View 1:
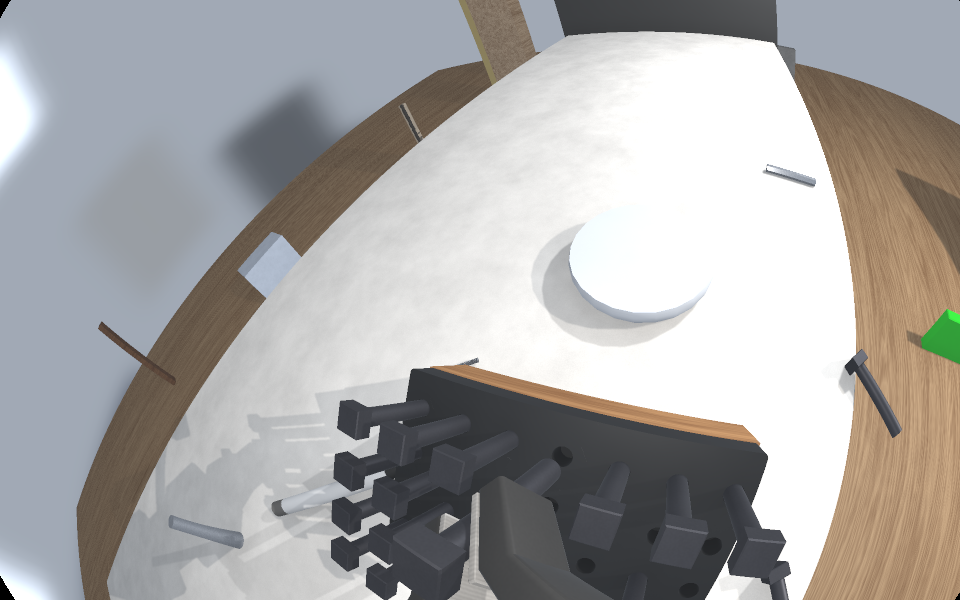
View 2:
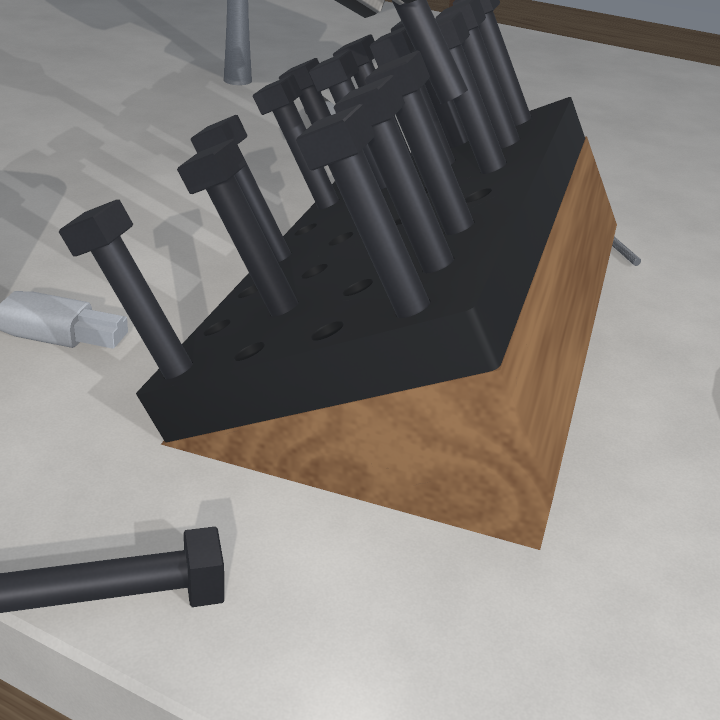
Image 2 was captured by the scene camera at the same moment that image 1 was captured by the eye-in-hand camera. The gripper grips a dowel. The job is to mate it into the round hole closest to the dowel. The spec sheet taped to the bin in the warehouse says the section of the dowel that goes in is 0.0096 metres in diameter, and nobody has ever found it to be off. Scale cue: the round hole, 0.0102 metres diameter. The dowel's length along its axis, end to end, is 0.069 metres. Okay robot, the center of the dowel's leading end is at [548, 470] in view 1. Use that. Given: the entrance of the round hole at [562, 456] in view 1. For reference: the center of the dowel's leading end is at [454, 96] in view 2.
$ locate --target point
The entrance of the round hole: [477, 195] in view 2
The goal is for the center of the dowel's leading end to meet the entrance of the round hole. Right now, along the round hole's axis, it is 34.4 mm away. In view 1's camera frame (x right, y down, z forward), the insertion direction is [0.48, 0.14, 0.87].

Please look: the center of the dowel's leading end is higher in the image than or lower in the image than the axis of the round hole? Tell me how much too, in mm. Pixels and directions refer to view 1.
Higher, 5.3 mm

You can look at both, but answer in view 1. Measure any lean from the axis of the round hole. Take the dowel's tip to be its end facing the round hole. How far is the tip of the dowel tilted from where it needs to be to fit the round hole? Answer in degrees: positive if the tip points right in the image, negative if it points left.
+5°

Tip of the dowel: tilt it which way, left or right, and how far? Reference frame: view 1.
5° to the left

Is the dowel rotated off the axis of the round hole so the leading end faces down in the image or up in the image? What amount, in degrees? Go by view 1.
Up, 4°

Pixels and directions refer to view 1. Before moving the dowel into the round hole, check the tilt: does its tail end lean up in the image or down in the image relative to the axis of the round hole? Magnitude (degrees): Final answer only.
Down, 4°

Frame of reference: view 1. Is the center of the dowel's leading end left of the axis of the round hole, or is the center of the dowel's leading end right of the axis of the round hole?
Right

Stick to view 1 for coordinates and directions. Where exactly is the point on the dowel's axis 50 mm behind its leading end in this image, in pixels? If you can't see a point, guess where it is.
[466, 537]

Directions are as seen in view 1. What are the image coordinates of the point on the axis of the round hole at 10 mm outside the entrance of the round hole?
[555, 463]

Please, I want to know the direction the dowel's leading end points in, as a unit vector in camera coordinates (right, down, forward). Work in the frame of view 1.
[0.55, 0.06, 0.83]

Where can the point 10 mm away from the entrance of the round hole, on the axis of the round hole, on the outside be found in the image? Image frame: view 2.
[467, 168]

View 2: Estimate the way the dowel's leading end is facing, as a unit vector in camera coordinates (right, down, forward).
[0.46, 0.84, 0.27]

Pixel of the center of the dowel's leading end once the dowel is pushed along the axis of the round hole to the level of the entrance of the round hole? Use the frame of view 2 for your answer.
[492, 194]

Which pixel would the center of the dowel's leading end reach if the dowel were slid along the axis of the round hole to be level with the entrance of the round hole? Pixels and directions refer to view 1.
[572, 446]
